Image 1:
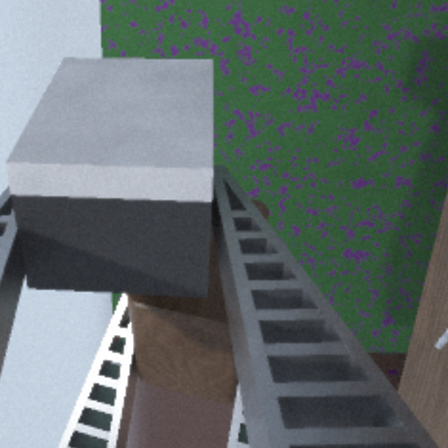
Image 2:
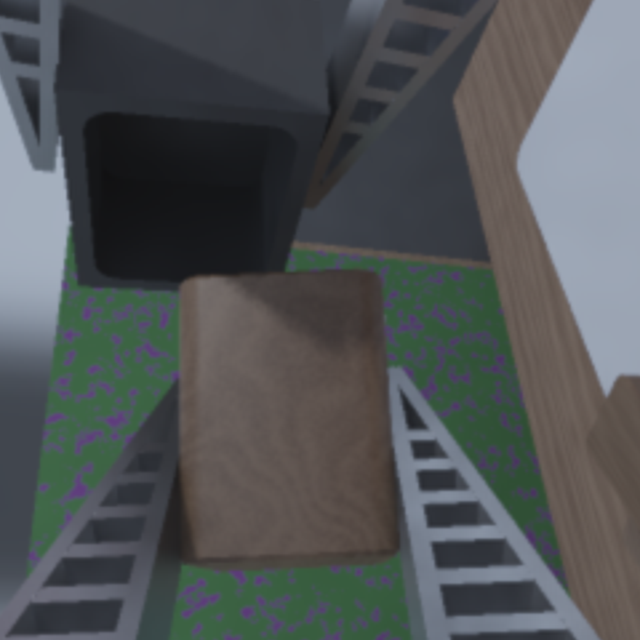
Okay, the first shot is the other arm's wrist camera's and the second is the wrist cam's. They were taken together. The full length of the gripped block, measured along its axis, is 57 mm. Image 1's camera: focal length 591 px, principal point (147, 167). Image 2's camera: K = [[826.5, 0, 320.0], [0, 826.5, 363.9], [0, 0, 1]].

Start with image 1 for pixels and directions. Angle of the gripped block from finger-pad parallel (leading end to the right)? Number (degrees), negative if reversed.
0.0
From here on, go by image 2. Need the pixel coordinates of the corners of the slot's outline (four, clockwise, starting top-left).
(80, 108), (302, 129), (263, 286), (95, 278)
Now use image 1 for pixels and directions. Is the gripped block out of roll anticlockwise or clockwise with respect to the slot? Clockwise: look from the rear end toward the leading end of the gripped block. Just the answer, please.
anticlockwise
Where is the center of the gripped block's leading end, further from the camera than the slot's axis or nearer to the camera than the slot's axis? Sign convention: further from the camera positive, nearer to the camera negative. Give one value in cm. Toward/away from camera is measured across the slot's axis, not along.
0.92
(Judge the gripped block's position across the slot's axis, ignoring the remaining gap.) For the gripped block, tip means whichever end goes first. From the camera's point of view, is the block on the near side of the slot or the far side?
The far side.
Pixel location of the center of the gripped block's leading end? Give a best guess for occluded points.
(201, 247)
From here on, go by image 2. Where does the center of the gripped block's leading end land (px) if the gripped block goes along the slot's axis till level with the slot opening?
(284, 245)
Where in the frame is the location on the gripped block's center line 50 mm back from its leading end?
(294, 532)
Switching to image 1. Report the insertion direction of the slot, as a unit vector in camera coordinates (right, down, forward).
[-0.02, -0.84, -0.54]
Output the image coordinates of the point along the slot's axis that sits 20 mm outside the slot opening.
(132, 263)
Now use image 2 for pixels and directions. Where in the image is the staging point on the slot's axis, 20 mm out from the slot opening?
(185, 286)
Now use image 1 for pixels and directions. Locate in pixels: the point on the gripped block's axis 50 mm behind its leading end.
(201, 322)
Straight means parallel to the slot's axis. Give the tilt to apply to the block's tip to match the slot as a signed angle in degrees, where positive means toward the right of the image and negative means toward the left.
+2.0°
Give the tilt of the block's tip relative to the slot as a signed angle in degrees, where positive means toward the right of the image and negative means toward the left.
-2.0°
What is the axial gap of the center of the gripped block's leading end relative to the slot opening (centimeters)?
2.05 cm
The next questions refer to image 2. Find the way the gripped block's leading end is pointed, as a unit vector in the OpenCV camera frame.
[-0.04, -0.96, 0.27]
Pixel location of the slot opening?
(186, 212)
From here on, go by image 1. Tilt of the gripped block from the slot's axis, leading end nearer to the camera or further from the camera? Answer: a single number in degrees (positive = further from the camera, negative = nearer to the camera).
-10.6
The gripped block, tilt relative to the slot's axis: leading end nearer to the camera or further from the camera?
nearer
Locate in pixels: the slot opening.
(130, 219)
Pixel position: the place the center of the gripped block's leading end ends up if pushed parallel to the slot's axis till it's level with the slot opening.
(202, 202)
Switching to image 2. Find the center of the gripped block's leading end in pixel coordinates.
(287, 317)
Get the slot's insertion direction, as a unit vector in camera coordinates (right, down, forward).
[-0.06, -0.90, 0.44]
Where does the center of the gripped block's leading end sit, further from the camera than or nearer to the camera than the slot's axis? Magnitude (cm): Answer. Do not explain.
further, 1.35 cm
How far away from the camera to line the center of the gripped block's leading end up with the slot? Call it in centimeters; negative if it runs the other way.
-1.35
